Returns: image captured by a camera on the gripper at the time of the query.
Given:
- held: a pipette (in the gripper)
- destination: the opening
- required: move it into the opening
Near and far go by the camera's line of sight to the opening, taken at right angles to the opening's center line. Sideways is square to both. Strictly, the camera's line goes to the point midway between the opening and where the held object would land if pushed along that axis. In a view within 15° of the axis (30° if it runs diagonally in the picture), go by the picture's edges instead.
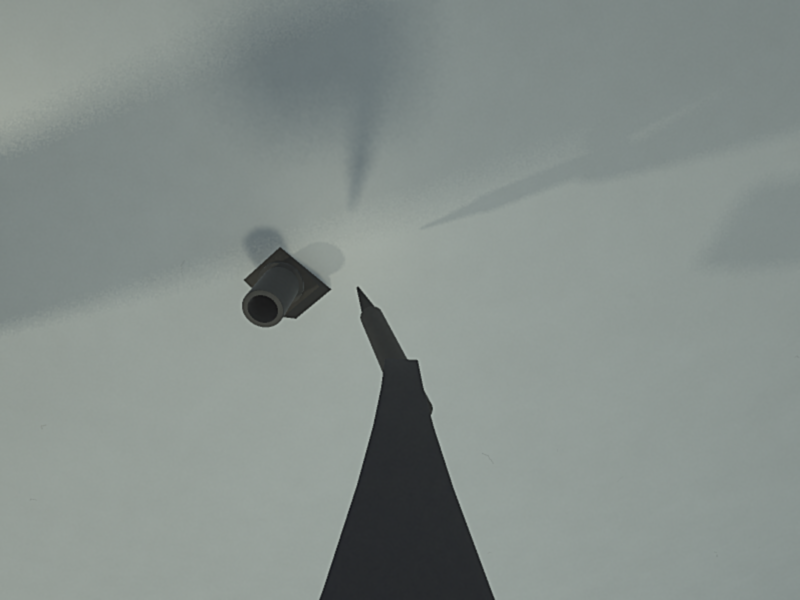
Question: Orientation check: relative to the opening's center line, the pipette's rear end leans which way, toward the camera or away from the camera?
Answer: toward

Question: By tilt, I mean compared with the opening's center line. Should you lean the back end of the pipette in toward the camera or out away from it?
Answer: away

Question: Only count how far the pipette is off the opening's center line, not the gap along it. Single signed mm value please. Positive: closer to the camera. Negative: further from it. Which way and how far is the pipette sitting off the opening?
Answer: 28.9

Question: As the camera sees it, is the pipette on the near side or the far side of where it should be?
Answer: the near side

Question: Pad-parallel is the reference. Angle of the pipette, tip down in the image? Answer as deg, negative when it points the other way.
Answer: 1

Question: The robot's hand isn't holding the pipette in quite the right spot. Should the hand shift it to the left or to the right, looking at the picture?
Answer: It should shift it to the left.

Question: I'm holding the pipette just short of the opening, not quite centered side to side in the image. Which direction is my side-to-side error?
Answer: Rightward.

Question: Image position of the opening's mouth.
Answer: [262, 309]

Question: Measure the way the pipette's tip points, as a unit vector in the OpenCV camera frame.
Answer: [-0.26, -0.39, 0.88]

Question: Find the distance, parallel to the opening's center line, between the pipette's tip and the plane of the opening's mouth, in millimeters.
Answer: 1.7 mm

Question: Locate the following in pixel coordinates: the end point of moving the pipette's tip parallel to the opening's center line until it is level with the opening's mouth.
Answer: [358, 286]
